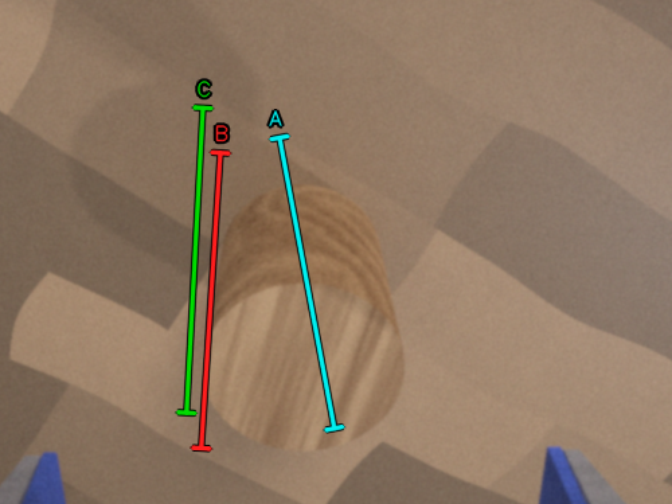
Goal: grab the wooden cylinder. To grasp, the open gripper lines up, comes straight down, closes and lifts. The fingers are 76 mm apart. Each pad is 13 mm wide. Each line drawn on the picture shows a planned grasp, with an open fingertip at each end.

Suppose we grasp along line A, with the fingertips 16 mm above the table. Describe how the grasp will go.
It's held firmly, and lifts cleanly.
